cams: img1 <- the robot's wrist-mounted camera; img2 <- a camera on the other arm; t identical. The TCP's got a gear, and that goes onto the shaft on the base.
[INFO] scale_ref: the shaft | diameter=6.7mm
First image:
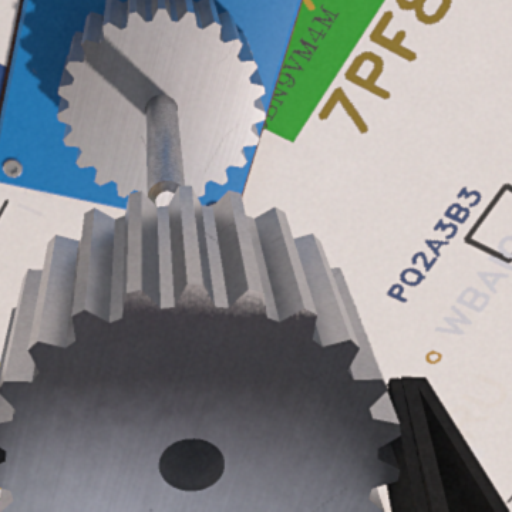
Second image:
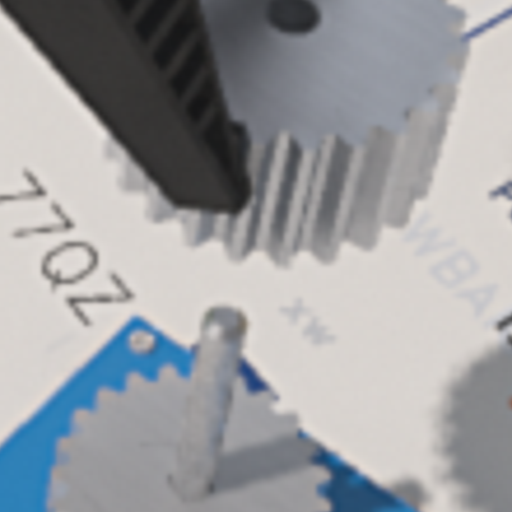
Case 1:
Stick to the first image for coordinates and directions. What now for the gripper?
Shift the gear 1.0 mm left and 0.7 mm to the far side. Then push it straight on.
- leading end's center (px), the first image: x=182, y=342
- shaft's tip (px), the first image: x=167, y=201
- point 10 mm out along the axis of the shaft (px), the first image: x=168, y=230
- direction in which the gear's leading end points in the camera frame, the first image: [-0.01, -0.35, 0.94]
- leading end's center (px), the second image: x=268, y=132
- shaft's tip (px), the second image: x=226, y=317
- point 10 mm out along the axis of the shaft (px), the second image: x=235, y=274
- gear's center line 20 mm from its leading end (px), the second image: x=290, y=26
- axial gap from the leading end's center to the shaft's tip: 41.5 mm
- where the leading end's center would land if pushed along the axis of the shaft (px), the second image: x=228, y=323
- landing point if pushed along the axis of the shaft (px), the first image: x=172, y=197
